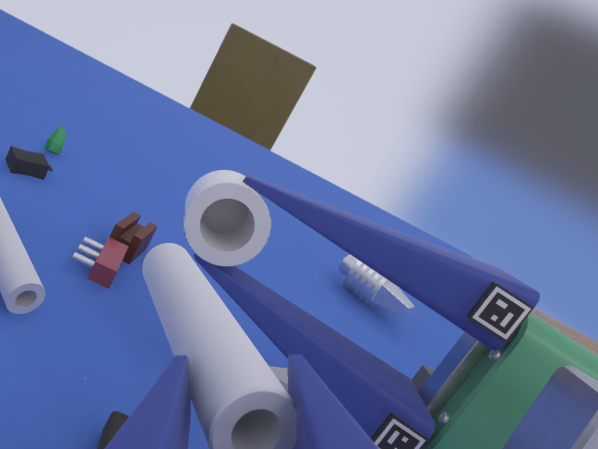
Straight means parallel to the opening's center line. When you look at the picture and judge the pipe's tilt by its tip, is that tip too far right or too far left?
The tip is too far left.

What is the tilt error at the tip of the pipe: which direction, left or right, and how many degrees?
Left, 13.0°

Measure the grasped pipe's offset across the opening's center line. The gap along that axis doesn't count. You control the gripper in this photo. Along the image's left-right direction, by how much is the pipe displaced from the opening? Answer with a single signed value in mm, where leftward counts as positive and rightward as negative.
+24.7 mm

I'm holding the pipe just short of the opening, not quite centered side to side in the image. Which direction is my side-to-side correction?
Rightward.

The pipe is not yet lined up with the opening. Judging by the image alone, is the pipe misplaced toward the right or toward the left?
Toward the left

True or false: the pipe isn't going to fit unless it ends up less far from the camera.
True
